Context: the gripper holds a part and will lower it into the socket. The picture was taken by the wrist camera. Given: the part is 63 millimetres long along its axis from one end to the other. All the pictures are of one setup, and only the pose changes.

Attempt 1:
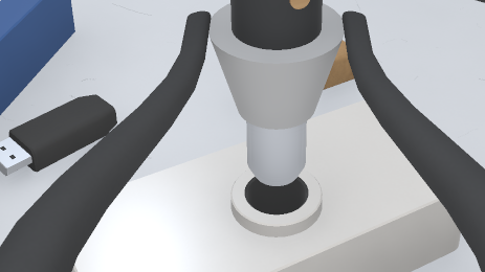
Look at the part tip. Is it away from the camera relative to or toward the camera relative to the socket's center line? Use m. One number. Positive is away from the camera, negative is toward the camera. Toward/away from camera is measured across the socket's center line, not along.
0.0000

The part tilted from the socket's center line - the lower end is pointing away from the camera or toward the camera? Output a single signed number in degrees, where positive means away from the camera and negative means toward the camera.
0

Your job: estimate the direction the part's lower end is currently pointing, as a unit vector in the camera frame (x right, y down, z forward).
[0.00, 0.88, 0.47]

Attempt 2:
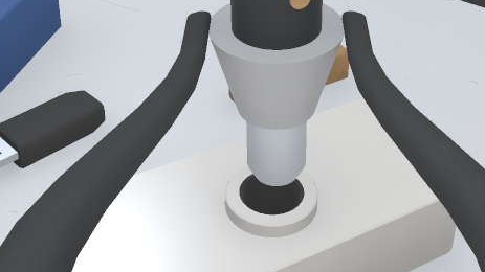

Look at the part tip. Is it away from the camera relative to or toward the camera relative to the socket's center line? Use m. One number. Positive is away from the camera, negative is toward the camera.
0.0025

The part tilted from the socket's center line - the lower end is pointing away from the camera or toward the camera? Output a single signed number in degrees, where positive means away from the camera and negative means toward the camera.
0

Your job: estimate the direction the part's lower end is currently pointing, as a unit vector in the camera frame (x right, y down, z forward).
[0.00, 0.88, 0.47]

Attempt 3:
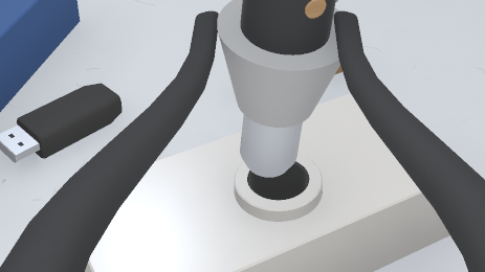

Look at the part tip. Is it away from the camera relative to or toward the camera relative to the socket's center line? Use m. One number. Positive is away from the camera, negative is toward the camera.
-0.0029

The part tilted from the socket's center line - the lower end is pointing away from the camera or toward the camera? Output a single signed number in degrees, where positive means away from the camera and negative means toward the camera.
4

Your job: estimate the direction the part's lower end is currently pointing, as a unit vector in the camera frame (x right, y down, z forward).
[-0.10, 0.83, 0.54]
